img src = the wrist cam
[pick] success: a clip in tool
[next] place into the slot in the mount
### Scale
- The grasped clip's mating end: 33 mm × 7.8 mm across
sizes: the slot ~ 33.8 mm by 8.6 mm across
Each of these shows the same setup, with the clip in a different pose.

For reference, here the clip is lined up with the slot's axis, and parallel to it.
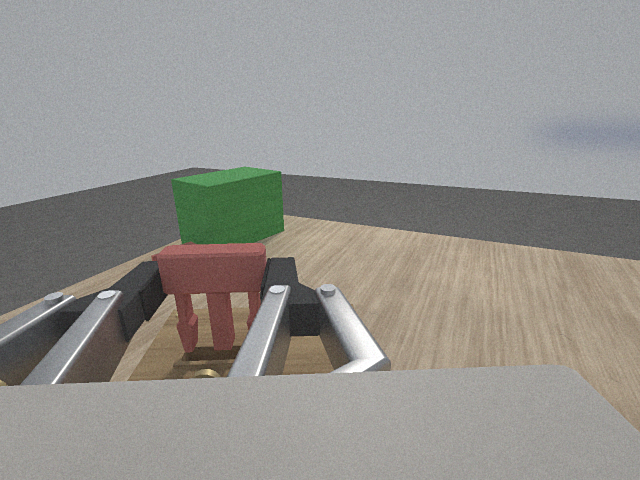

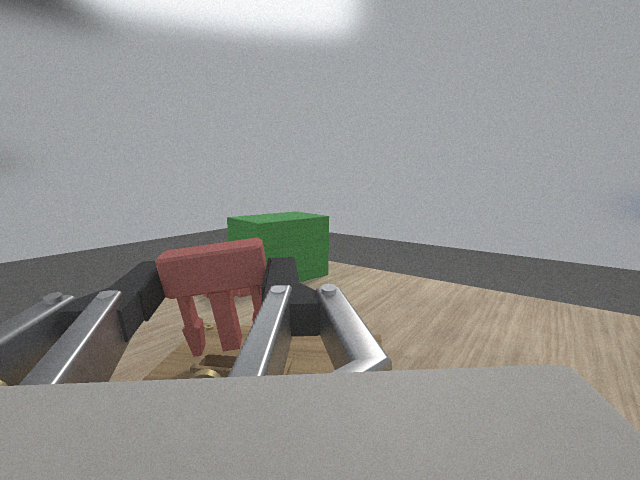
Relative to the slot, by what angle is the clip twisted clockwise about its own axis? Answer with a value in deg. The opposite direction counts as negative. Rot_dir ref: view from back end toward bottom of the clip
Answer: -11.8
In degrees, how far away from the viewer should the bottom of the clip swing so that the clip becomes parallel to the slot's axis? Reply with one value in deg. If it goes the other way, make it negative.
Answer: -6.4
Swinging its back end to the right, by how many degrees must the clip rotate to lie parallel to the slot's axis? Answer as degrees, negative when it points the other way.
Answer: 9.4
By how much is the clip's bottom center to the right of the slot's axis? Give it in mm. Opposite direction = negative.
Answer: -3.3
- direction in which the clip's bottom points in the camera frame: [0.12, 0.94, 0.33]

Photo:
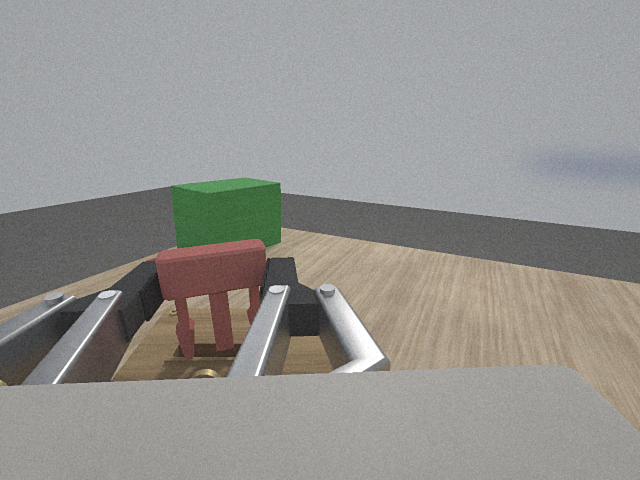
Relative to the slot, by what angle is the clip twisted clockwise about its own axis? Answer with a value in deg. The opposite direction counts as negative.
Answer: -16.4
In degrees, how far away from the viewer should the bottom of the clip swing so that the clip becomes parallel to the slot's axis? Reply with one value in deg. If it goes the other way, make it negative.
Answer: -2.5
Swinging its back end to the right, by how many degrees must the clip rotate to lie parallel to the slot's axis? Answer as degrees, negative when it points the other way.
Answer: 3.1
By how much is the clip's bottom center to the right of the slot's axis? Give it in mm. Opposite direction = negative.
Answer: 2.3
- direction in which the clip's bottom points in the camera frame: [0.01, 0.93, 0.36]
